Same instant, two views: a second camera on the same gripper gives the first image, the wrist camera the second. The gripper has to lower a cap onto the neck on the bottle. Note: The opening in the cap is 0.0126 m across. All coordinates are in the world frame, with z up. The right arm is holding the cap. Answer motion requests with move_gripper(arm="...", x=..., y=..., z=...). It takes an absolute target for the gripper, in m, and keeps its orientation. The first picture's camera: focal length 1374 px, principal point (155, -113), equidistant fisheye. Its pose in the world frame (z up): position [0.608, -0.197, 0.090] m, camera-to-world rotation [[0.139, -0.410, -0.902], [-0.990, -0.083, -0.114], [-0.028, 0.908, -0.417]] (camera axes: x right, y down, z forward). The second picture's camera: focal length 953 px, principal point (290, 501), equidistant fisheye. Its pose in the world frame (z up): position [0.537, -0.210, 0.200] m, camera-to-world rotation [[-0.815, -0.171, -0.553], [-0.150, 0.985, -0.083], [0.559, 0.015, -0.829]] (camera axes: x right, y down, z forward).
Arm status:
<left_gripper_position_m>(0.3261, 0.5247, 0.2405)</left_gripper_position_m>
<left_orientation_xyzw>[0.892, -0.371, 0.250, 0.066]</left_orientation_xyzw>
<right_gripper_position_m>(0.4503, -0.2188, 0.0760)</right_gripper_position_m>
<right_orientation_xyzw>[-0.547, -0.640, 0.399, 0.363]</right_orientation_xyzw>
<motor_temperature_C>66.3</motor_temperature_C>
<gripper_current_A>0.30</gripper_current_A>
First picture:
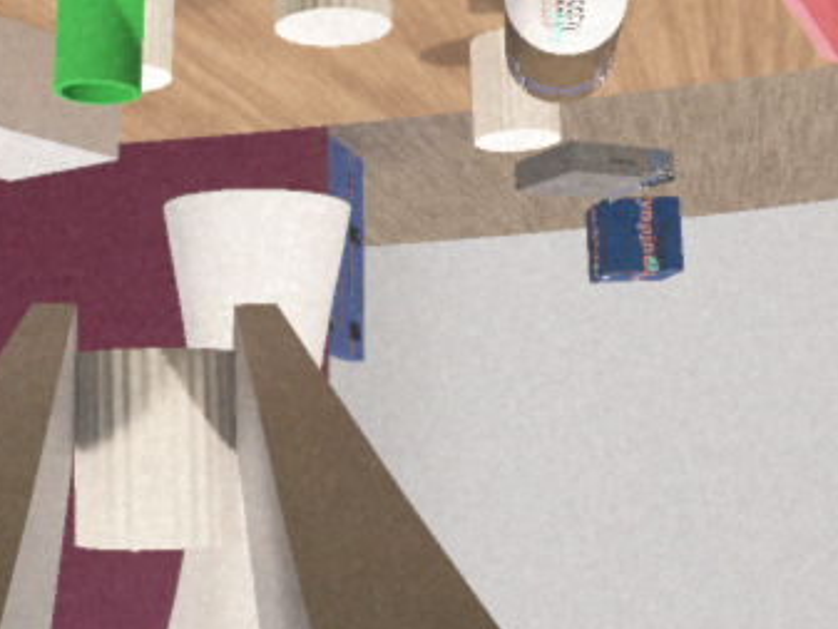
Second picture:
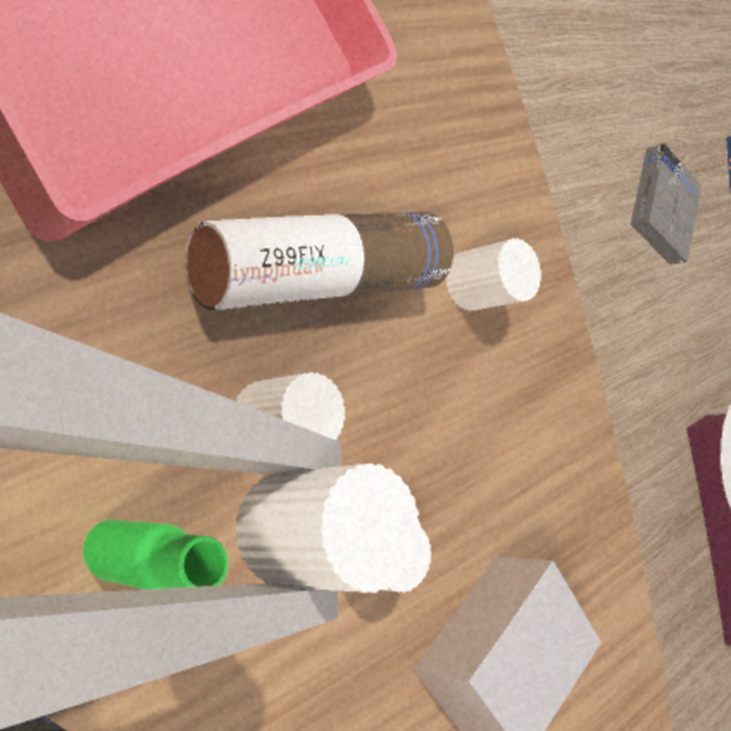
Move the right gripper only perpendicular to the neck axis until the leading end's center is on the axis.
move_gripper(arm="right", x=0.4460, y=-0.2116, z=0.0760)

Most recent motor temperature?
66.3 C
